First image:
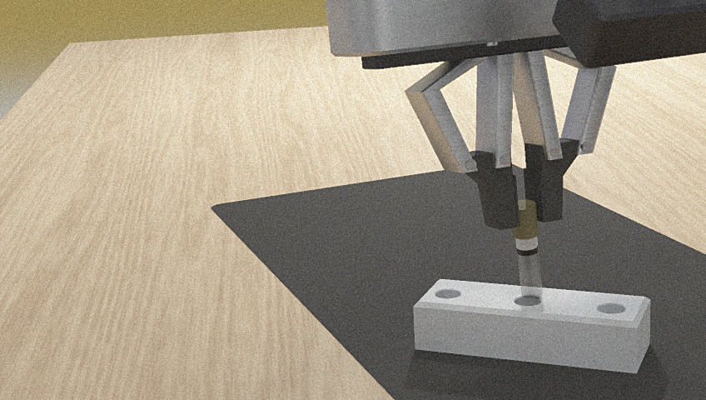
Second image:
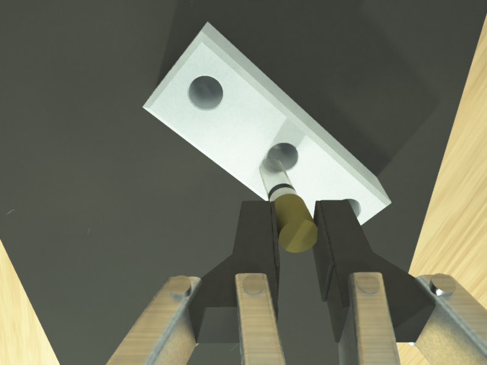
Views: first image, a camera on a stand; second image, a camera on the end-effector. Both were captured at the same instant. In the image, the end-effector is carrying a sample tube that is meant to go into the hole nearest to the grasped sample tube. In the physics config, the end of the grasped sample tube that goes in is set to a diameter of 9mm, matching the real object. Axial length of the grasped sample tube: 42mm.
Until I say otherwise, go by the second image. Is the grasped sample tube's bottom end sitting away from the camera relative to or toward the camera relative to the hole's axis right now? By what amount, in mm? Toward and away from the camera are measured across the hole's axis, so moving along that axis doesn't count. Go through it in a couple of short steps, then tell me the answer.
The second image: leading end at (270, 168), hole at (282, 157)
The first image: leading end at (532, 294), hole at (527, 300)
Let g be the gap along the axis, d the offset away from the second image's camera, and s the offset to the right in the second image
s ≈ -4.9 mm
In the second image it looks 3.1 mm out along the axis: 0.47 g + 0.88 d + 0.03 s = 3.1
In the first image it looks 2.7 mm out along the axis: 0.93 g + 0.29 d - 0.21 s = 2.7
Solving: g = 0.8 mm, d = 3.3 mm
Answer: Away, 3.3 mm
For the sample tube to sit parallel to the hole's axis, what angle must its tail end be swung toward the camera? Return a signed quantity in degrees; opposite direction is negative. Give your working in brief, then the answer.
Leading end at (270, 168)
30 mm back along its center line: (288, 212)
If it were straight, that would be at (276, 217)
The difference has a component of 3.6 px toward the camera
At about 2.74 px/mm, that's 3.6 / 2.74 = 1.3 mm
Its tail end leans asin(1.3 / 30) = 2° that way, so its leading end points away from the camera
Answer: -2
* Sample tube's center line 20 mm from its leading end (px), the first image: (527, 252)
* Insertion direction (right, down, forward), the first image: [0.05, 0.96, 0.28]
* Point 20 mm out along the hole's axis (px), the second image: (288, 187)
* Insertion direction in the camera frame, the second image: [0.01, -0.52, 0.85]
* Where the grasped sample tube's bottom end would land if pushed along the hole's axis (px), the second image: (270, 167)
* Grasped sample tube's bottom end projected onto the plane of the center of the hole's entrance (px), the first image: (532, 296)
